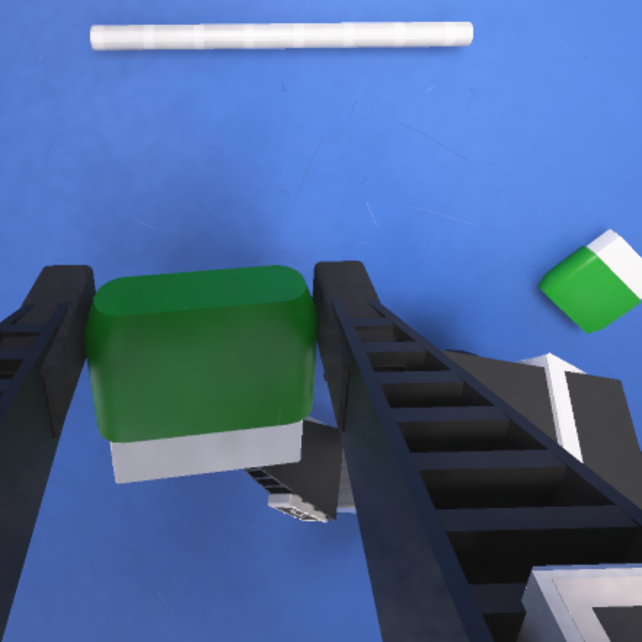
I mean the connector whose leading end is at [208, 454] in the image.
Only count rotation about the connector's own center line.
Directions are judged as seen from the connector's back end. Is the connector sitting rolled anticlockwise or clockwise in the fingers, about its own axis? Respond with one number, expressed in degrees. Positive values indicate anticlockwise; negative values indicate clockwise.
+5
